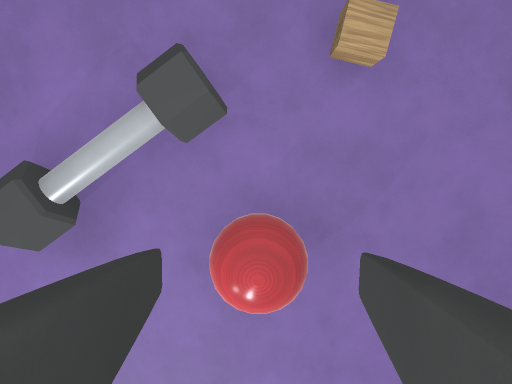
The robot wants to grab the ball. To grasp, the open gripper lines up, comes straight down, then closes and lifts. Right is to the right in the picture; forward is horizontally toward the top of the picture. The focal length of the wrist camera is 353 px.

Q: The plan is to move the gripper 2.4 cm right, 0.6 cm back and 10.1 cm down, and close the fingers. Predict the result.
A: A finger hits the ball on the way in.

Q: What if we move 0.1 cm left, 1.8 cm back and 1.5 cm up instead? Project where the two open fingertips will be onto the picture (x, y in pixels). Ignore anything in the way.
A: [148, 328] and [364, 333]

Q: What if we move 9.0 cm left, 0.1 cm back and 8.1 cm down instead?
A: [59, 226] and [185, 229]

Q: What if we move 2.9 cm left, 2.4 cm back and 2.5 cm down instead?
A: [120, 297] and [284, 301]

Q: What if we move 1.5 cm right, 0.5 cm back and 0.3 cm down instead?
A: [198, 278] and [392, 282]

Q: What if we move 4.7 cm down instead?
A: [186, 240] and [335, 243]
